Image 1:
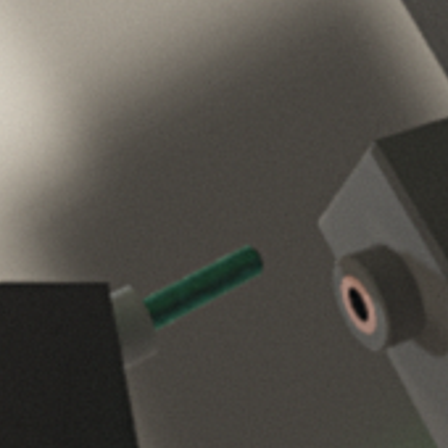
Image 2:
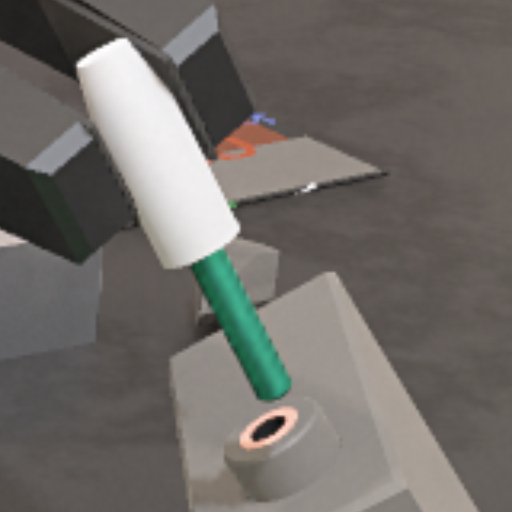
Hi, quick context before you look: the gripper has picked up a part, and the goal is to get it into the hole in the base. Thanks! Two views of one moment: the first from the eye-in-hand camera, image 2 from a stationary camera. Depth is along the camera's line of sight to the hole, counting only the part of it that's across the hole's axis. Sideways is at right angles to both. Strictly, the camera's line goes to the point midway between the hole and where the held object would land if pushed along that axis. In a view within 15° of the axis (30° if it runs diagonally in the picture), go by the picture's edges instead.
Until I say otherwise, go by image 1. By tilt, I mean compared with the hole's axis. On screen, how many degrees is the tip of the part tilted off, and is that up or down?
7°, up

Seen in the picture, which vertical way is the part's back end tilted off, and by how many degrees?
Down, 7°

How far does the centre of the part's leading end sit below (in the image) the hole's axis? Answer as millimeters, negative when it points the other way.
-9.3

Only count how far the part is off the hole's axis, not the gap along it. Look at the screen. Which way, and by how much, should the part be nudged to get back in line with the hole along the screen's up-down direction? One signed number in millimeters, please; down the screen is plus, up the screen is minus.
+9.3 mm

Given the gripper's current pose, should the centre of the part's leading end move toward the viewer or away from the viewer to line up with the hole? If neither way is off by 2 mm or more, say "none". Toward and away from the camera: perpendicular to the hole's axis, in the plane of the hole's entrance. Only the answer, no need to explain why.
Toward

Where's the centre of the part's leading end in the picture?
(257, 257)

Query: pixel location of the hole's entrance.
(358, 304)

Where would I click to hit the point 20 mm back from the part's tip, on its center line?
(127, 326)

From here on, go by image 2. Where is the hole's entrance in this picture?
(268, 428)

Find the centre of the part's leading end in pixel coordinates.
(277, 395)

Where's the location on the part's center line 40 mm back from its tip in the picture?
(102, 56)

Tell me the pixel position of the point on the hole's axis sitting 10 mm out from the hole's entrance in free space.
(223, 357)

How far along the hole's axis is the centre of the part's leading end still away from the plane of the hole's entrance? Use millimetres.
8.0 mm

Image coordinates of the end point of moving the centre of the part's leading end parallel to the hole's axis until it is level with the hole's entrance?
(314, 453)

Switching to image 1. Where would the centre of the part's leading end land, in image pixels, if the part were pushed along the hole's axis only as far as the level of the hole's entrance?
(308, 239)
